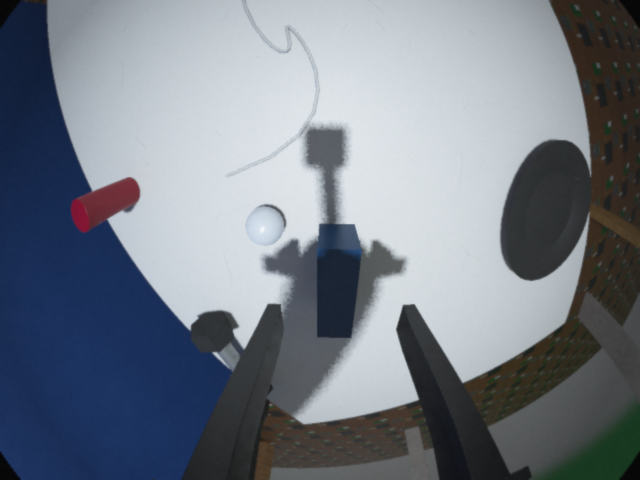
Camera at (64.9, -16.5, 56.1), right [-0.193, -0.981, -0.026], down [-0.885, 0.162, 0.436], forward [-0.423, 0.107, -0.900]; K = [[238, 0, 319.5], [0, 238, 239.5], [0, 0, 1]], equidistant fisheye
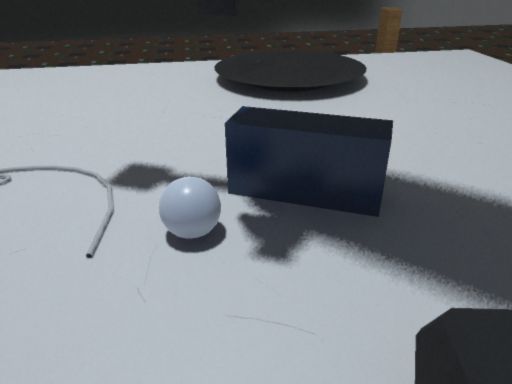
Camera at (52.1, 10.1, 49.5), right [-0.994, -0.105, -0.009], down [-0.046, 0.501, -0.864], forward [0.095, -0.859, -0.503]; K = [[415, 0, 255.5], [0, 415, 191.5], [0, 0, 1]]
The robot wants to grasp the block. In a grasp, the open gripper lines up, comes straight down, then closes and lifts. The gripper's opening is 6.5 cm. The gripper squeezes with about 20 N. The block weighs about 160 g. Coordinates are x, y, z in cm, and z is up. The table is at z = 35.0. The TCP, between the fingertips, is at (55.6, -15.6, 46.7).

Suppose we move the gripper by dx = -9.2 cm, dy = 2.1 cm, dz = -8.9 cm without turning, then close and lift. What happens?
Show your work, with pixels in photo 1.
Open fingertips: (300, 322) and (360, 322)
Their height above the table: 2.8 cm
Way in: clear.
The fingers overlap it by 2.3 cm from their tips.
Width at the pads: 3.3 cm
Once gripped, the pads press on it head-on.
Weight: about 160 g
Center of mass: (335, 282), 4.8 cm horizontally from the middle of where it's gripped
The pads can hold that.
Answer: It's held firmly, and lifts cleanly.

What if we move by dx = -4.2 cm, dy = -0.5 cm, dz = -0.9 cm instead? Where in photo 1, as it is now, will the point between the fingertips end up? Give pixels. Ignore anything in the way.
(356, 350)

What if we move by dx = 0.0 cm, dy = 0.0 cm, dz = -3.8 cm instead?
(339, 279)

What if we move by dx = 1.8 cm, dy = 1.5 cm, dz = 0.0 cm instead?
(307, 298)

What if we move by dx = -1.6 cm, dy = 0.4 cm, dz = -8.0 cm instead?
(334, 266)

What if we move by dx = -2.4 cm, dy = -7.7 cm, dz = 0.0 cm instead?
(464, 321)

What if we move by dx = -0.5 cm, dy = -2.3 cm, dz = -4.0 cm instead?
(372, 278)

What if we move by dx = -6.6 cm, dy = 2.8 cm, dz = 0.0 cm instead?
(316, 382)

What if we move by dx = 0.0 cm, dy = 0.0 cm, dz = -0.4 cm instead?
(341, 314)
